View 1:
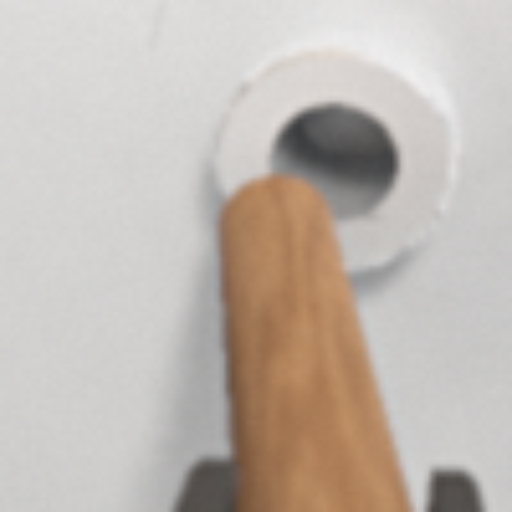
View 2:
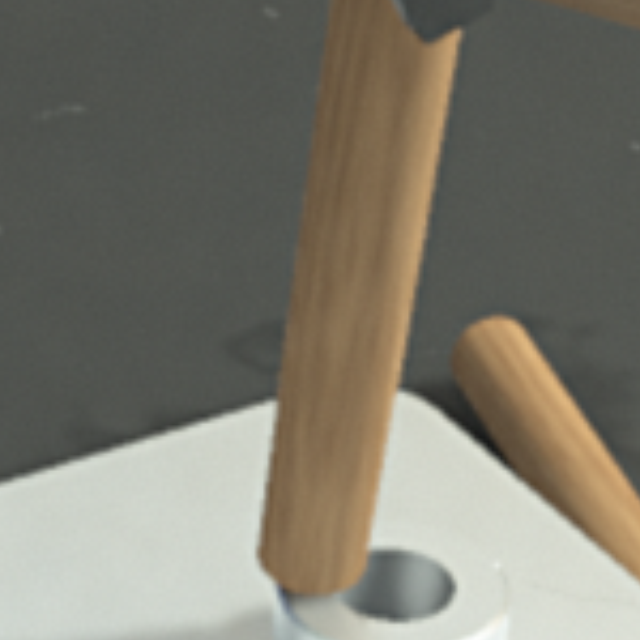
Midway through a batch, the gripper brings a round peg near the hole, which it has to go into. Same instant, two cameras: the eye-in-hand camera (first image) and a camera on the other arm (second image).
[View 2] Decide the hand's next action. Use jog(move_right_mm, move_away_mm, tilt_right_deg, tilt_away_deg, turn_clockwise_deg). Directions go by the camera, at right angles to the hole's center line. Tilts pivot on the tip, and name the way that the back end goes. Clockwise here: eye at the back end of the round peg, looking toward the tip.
jog(7.1, -1.3, -4, 8, 0)
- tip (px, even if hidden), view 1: [274, 224]
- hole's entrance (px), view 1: [334, 163]
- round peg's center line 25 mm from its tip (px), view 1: [290, 323]
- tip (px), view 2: [310, 562]
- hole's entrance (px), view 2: [393, 584]
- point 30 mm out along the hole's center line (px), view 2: [421, 268]
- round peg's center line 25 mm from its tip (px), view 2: [346, 330]
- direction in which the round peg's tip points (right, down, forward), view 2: [-0.09, 0.63, 0.77]
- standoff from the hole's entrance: 0.8 mm
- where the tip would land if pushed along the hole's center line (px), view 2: [310, 569]
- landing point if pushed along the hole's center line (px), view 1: [275, 222]
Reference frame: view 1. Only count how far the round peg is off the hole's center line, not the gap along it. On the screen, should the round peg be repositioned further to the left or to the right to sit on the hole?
It should be repositioned further to the right.
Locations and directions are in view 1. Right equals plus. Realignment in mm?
2.7 mm
